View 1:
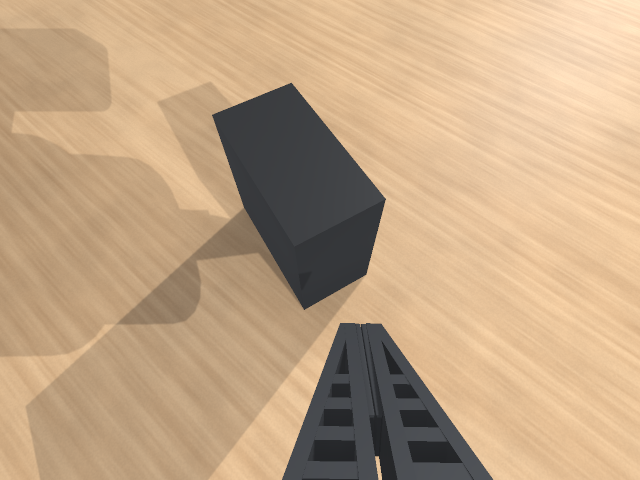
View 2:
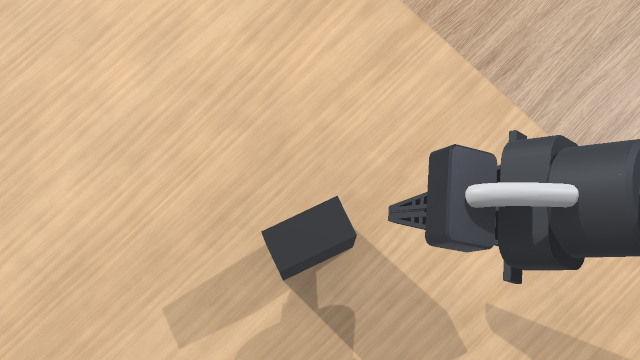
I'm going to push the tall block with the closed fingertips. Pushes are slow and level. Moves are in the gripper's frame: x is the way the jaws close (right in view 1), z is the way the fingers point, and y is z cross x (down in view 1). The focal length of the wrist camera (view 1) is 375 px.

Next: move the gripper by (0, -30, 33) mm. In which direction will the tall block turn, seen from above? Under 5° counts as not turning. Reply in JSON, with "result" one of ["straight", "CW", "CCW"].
{"result": "CCW"}

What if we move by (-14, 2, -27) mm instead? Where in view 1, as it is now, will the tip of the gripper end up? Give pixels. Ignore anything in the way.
(307, 420)

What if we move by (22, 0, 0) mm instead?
(439, 340)

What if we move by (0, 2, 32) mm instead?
(352, 291)

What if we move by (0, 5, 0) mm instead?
(359, 354)

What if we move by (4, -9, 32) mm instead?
(364, 265)

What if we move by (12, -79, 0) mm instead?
(429, 18)

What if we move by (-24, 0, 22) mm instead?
(284, 301)

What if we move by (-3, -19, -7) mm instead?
(353, 290)
